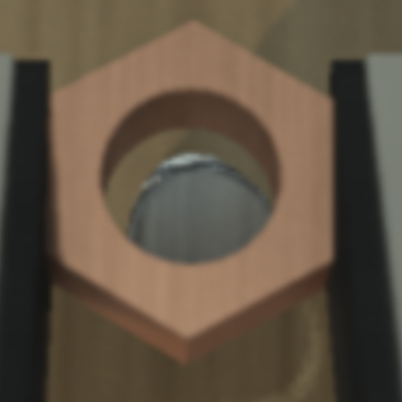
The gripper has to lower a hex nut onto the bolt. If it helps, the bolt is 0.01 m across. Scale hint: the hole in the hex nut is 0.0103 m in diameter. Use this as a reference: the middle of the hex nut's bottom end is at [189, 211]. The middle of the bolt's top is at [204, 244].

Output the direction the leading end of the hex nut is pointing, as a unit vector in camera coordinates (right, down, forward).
[0.00, 0.35, 0.94]
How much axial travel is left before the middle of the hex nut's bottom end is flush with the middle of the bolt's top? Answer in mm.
Can't tell exactly from nearly end-on: probably 1 to 18 mm. A side view would help.
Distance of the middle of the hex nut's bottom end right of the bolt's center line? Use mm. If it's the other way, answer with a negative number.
-1.1
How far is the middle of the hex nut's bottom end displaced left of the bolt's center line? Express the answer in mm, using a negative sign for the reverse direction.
1.1
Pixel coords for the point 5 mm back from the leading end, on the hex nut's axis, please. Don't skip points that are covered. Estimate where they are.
[190, 190]
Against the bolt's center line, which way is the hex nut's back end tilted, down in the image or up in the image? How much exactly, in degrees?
Up, 17°
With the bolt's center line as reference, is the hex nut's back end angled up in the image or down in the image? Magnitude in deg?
Up, 17°
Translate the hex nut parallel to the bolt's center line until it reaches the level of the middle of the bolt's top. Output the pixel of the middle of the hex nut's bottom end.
[187, 204]
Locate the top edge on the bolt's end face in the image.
[204, 168]
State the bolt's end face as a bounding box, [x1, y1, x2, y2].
[129, 169, 279, 319]
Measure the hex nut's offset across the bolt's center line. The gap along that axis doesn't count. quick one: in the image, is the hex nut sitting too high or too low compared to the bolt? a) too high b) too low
a
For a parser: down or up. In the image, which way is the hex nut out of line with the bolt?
up
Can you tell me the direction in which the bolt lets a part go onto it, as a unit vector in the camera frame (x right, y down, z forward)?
[0.00, 0.07, 1.00]
